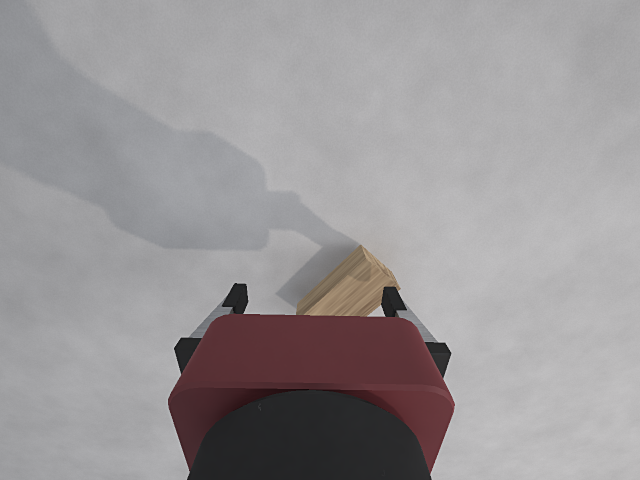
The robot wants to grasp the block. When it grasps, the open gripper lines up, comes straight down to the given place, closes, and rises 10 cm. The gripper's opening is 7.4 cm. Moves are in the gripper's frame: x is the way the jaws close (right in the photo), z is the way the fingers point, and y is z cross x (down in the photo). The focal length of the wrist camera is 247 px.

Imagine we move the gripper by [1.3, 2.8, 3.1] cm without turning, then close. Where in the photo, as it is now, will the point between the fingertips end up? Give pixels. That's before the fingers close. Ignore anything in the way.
[333, 302]

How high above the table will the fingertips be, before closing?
0.4 cm

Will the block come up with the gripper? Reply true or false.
true

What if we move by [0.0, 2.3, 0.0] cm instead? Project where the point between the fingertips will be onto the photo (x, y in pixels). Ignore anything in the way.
[314, 327]

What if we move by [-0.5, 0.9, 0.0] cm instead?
[305, 307]

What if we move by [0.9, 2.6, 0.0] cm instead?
[329, 331]

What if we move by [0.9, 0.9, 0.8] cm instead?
[330, 298]

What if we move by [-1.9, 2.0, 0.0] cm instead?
[282, 322]
